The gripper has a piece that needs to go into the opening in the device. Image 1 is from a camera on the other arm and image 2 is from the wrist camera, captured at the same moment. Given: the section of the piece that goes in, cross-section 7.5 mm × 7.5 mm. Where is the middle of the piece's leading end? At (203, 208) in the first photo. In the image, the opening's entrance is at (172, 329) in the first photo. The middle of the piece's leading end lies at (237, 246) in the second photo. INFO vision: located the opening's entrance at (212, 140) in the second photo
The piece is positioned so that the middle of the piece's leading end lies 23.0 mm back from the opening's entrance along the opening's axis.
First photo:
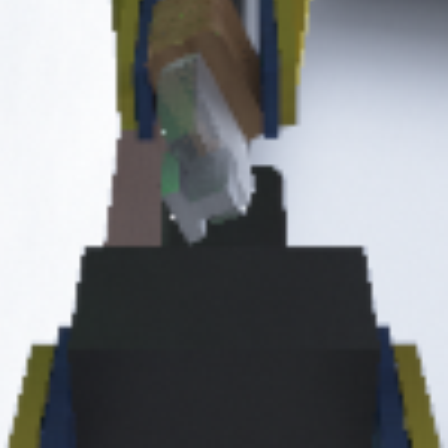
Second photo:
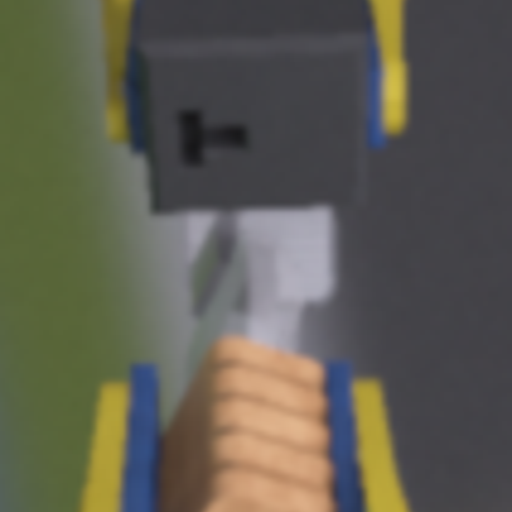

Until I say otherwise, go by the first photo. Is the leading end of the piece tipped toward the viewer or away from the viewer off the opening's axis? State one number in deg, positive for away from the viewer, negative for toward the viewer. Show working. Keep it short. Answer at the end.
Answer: Leading end at (203, 208)
30 mm back along its center line: (206, 90)
If it were straight, that would be at (206, 90)
The difference has a component of 0.0 px away from the viewer
At about 6.88 px/mm, that's 0.0 / 6.88 = 0.0 mm
Its back end leans asin(0.0 / 30) = 0° that way
So: 0

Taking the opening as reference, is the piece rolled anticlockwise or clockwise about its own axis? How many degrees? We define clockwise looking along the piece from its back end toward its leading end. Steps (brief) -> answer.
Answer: Across its leading end, its midline runs from (174, 220) to (233, 196)
Matched to the opening, that would run from (171, 208) to (236, 208)
So it's rolled about 25° clockwise
So: Clockwise, 25°

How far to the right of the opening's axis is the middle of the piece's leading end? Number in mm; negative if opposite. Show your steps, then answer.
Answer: Leading end at (203, 208), opening at (172, 329)
Gap along the axis ≈ 23.0 mm
Pushed straight in, it lands at (200, 328)
Its miss has a component of 28.2 px to the right
Scale that way ≈ 9.91 px/mm
Offset = 28.2 / 9.91 = 2.8 mm
So: 2.8

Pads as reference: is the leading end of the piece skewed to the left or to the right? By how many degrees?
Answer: 0°
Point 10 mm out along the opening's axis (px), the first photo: (175, 273)
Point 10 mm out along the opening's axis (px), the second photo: (211, 183)
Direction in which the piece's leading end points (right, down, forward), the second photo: [-0.01, -0.63, 0.77]
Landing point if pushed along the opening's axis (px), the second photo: (236, 140)
